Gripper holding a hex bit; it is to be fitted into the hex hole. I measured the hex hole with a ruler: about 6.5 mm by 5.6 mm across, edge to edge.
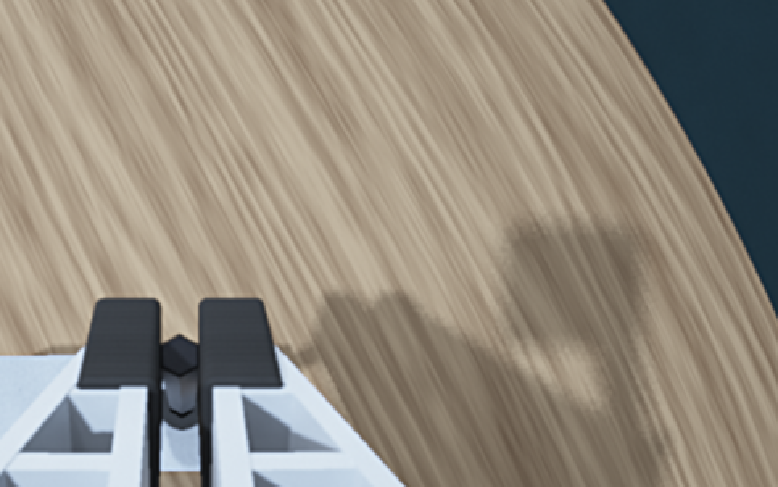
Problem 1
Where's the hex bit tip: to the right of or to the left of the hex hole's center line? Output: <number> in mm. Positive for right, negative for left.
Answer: 0
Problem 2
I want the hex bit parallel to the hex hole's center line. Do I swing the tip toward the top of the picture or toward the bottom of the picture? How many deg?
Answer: 0 deg
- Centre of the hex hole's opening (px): (182, 404)
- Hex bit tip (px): (182, 400)
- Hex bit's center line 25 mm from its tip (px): (181, 388)
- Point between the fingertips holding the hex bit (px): (179, 356)
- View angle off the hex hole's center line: 5 deg
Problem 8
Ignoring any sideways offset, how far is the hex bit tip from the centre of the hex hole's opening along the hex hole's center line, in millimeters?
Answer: Hard to tell from nearly end-on: probably 0 to 15 mm. A side view would settle it.
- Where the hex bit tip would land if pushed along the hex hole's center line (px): (182, 404)
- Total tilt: 0 deg
